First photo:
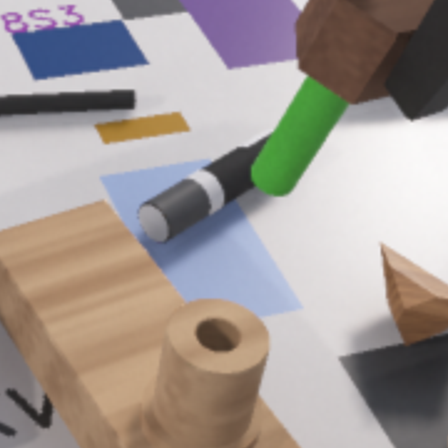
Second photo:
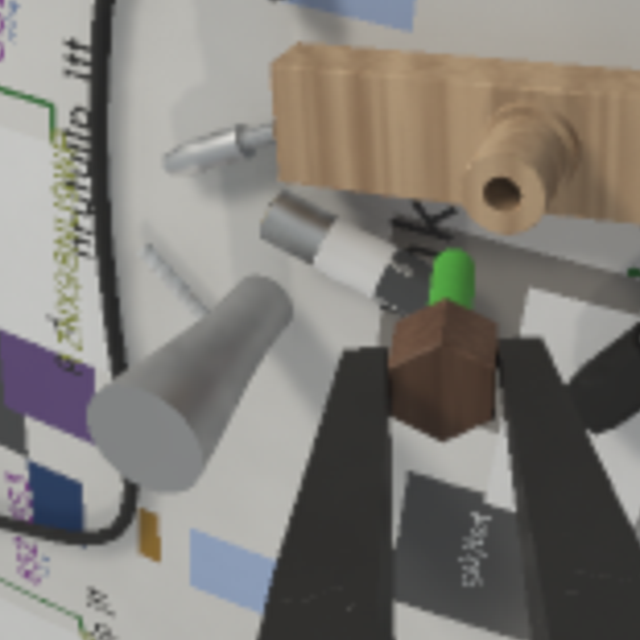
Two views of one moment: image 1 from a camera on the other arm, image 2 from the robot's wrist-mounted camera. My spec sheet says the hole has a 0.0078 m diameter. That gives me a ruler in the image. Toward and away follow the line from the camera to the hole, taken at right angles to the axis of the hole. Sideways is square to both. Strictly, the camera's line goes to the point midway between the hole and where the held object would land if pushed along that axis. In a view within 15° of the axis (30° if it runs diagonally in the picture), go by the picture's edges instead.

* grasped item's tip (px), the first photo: x=273, y=177
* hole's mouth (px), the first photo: x=218, y=334
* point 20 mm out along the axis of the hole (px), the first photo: x=236, y=251
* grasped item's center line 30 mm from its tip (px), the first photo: x=354, y=47
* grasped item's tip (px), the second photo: x=454, y=268
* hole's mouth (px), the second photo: x=502, y=195
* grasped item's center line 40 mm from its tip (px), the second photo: x=442, y=389
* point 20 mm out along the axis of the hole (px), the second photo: x=473, y=241
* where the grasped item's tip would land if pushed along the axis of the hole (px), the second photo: x=507, y=182
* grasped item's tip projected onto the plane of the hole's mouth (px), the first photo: x=236, y=333

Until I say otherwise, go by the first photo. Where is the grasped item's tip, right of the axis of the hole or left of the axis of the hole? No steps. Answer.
right

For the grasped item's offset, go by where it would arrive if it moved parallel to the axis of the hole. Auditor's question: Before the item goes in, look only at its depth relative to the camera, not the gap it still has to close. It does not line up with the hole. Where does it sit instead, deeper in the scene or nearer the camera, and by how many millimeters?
Deeper in the scene, 1.2 mm

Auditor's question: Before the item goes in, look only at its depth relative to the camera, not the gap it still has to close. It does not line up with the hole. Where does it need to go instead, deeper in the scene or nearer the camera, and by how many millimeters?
Nearer the camera, 1.2 mm

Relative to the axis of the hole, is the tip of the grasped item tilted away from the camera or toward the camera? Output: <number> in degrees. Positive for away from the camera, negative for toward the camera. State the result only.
9

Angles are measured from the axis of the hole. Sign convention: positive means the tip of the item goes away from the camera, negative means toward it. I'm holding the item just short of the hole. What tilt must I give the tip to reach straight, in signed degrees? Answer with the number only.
-9

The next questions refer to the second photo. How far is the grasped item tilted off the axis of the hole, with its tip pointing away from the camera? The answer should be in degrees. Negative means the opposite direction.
11

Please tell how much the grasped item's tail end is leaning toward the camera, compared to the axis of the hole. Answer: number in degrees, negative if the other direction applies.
11
